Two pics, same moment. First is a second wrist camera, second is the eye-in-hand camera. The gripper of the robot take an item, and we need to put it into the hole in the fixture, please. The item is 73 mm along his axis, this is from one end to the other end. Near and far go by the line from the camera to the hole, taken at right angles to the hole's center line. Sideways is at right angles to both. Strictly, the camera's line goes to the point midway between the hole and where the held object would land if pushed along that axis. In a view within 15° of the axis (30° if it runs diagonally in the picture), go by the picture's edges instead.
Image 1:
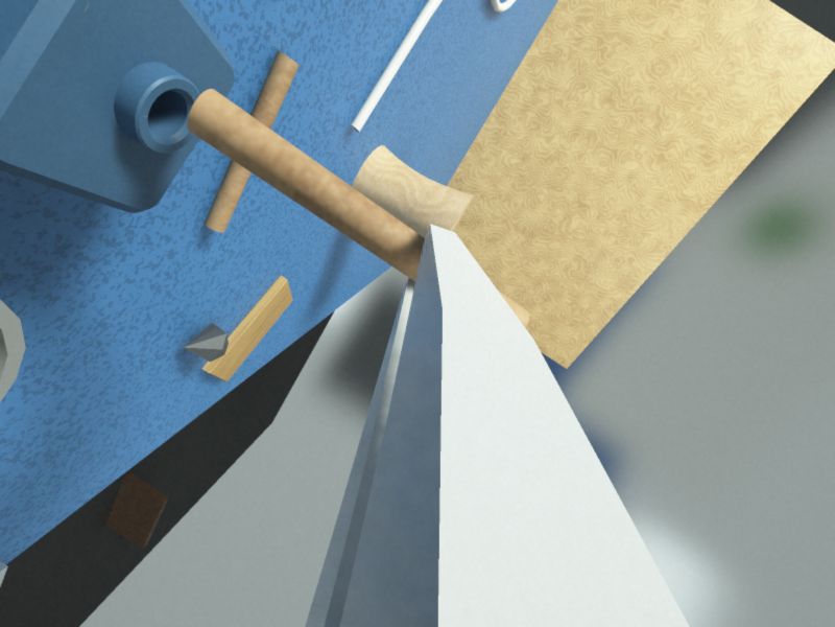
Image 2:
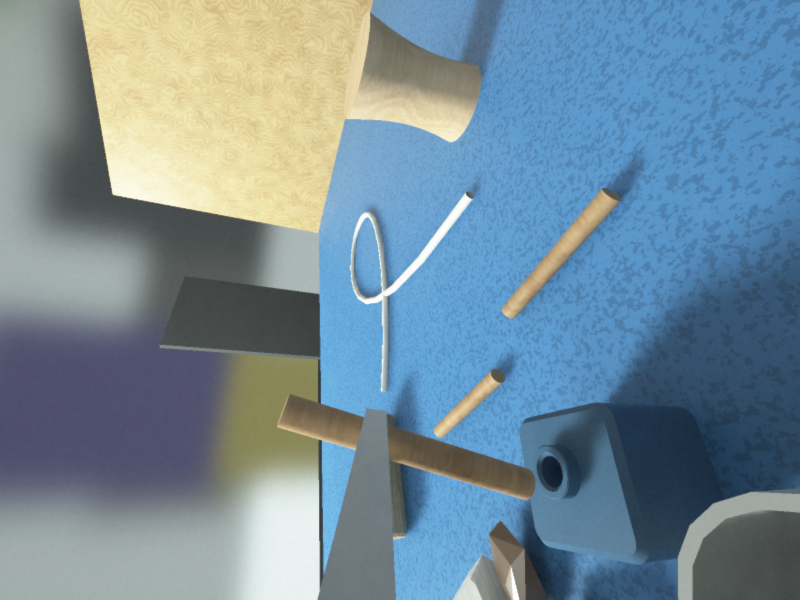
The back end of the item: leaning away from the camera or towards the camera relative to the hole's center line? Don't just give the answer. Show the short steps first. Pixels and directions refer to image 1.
If it were straight, the item would be seen about 54° from end-on
It's seen about 69° from end-on
Its back end leans 69 - 54 = 15° away from the camera, so its tip points towards the camera
=> away
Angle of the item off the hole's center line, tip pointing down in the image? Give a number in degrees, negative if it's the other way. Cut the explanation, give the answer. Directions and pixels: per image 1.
-1
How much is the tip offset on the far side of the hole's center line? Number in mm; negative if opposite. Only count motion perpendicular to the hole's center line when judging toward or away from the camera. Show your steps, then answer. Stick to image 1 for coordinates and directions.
Image 1: tip at [202, 111], hole at [172, 117]
Image 2: tip at [526, 483], hole at [549, 471]
Let g be the gap along the axis, d the offset away from image 1's camera, and s the offset downward in image 1
s ≈ -3.8 mm
In image 1 it looks 3.1 mm out along the axis: 0.79 g + 0.62 d + 0.02 s = 3.1
In image 2 it looks 3.0 mm across the axis (down is positive): -1.0 d - 0.09 s = 3.0
Solving: g = 6.1 mm, d = -2.7 mm
=> -2.7
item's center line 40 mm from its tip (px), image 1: [393, 242]
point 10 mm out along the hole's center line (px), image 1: [219, 147]
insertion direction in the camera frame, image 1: [-0.84, -0.55, 0.00]
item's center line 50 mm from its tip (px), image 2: [366, 435]
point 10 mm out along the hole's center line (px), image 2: [521, 472]
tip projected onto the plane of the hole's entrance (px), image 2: [542, 483]
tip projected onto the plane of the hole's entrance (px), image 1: [173, 92]
